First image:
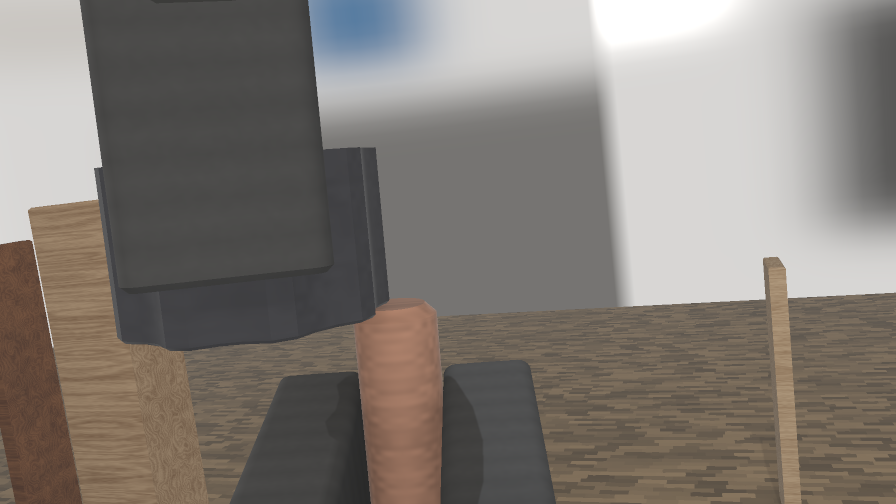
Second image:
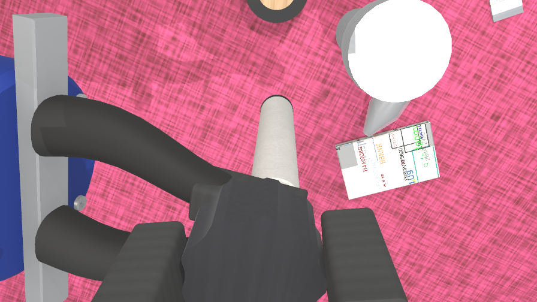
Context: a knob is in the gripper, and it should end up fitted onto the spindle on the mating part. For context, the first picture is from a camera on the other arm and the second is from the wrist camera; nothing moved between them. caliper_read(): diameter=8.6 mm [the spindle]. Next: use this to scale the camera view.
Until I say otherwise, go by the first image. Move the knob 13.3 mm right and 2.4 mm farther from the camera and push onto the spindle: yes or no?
Yes. It's already straight, so go ahead.
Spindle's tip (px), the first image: (394, 304)
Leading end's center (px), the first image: (259, 316)
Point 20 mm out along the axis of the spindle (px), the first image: (376, 106)
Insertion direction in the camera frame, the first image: [0.08, 0.99, 0.13]
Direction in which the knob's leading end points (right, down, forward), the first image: [0.08, 0.99, 0.13]
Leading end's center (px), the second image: (257, 233)
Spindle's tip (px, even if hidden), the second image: (271, 285)
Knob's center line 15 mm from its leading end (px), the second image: (252, 280)
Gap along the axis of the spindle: 0.7 mm
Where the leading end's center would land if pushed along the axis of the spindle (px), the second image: (257, 231)
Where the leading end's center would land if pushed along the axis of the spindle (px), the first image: (259, 323)
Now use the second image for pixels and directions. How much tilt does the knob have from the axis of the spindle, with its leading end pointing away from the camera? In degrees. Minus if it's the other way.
0
